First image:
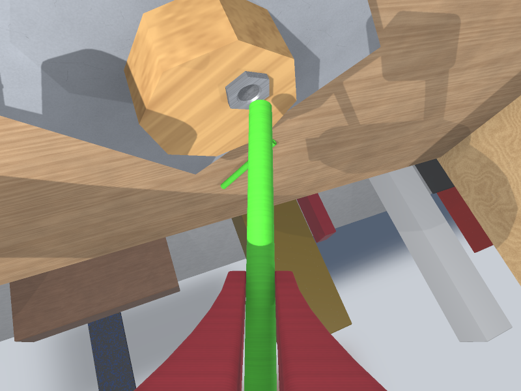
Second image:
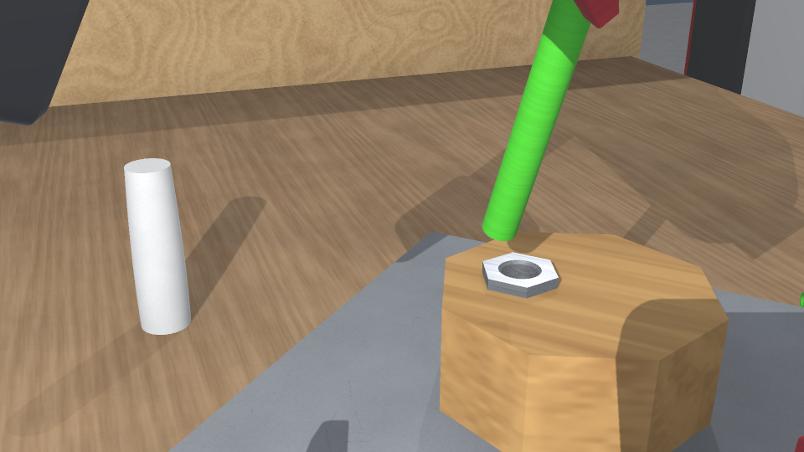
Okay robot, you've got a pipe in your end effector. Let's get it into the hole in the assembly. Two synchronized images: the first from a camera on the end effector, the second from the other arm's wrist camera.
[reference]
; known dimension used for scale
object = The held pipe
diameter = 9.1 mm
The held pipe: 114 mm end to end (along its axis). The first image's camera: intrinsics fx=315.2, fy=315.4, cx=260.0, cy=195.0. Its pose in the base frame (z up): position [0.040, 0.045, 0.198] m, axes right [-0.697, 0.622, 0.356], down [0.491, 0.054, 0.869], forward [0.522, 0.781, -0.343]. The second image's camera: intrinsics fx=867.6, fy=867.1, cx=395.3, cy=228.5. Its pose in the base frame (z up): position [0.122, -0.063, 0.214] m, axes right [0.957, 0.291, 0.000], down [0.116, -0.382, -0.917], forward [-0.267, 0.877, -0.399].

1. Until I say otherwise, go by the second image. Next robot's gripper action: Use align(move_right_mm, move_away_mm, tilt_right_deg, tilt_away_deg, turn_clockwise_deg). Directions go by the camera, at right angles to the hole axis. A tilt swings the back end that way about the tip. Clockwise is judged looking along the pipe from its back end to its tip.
align(5.9, 4.9, -12, 17, 0)

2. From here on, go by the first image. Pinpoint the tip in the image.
[260, 107]

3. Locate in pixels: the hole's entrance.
[249, 94]

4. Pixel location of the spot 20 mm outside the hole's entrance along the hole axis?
[266, 131]

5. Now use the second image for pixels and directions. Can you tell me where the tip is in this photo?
[499, 228]

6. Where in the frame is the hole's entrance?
[519, 269]

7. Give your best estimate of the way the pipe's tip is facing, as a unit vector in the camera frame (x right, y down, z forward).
[-0.16, 0.73, 0.66]

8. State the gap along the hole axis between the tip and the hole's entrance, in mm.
13 mm

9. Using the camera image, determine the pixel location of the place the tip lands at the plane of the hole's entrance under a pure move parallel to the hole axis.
[496, 275]

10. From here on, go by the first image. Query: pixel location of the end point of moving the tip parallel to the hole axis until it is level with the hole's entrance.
[248, 81]

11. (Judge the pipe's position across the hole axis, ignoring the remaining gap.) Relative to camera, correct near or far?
Far

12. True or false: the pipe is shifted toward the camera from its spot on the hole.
True
